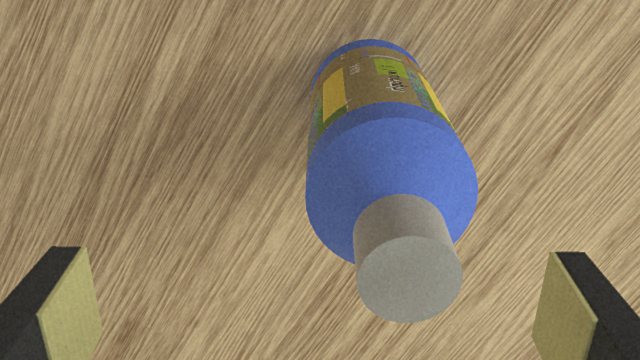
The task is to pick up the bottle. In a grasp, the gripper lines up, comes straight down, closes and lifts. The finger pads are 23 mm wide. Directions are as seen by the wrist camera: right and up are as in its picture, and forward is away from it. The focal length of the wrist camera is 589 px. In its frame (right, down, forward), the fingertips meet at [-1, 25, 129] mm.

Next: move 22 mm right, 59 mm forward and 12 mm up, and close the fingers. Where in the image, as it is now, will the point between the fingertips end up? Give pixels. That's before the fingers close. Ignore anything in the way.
[387, 218]

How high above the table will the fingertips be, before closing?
120 mm

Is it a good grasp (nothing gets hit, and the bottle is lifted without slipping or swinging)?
Yes.

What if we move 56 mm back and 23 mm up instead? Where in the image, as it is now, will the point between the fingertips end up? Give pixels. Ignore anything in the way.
[315, 191]

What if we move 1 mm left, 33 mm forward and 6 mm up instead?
[314, 246]

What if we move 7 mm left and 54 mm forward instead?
[295, 259]

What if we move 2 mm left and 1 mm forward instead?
[310, 291]
